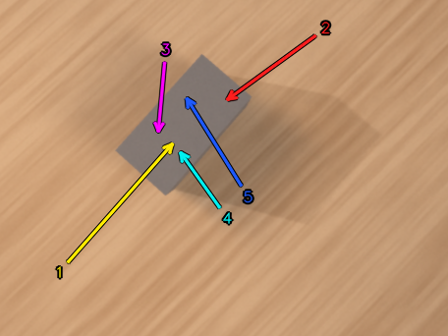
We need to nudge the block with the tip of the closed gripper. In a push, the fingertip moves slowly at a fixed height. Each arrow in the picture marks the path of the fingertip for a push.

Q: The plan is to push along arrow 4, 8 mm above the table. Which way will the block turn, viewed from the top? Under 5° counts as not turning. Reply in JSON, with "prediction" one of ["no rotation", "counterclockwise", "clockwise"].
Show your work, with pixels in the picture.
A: The push goes from (219, 207) to (180, 152).
In the picture, it goes mostly up.
The center of mass is at (187, 126).
The push's line passes left of the center of mass.
Pushing up, left of the center of mass, turns it clockwise.
Answer: {"prediction": "clockwise"}
